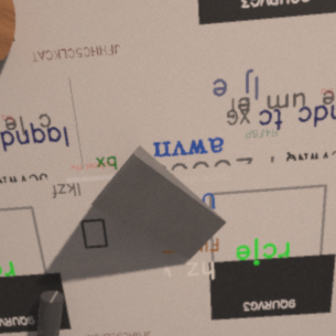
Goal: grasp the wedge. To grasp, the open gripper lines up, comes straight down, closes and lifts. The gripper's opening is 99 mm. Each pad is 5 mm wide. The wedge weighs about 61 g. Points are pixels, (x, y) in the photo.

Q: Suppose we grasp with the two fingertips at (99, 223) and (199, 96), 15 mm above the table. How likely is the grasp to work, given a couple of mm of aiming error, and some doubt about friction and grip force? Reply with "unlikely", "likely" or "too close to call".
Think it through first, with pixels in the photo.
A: Way in: clear.
The fingers overlap it by 26 mm from their tips.
Width at the pads: 38 mm
Once gripped, the pads press on it about 10° from head-on.
Weight: about 61 g
Center of mass: (152, 199), 17 mm horizontally from the middle of where it's gripped
The pads can hold that.
Answer: likely
